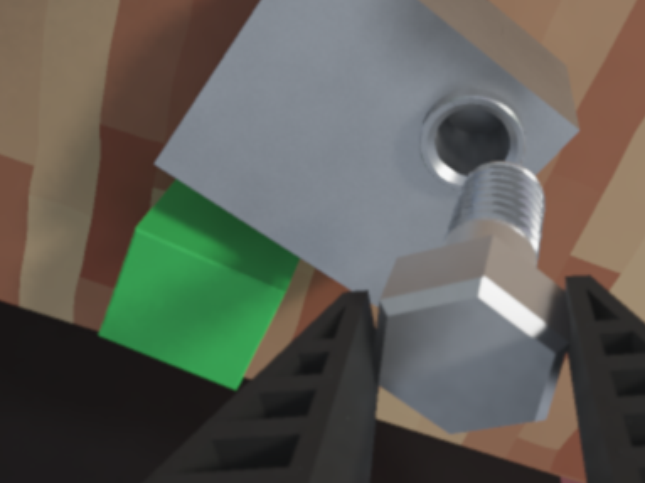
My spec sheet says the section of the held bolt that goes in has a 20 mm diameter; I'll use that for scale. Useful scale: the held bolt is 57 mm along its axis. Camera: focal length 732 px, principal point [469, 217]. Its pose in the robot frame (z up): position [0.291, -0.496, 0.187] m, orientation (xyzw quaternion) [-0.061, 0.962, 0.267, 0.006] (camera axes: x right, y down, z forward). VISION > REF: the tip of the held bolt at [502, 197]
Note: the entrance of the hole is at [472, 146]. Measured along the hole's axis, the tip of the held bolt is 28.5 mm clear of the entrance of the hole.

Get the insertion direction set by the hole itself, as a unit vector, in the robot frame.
[0.00, 0.00, -1.00]
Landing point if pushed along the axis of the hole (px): [503, 144]
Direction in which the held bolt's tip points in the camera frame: [0.15, -0.52, 0.84]
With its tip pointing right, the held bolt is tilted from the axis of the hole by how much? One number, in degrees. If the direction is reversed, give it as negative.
6
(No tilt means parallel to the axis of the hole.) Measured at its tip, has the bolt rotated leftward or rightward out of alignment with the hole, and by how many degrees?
Rightward, 6°
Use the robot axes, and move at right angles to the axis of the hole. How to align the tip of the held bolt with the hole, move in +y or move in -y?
+y
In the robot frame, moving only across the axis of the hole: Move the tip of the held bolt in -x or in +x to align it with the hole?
+x
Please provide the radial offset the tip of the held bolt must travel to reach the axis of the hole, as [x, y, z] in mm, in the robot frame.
[8.1, 1.6, 0.0]
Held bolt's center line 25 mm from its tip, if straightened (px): [501, 258]
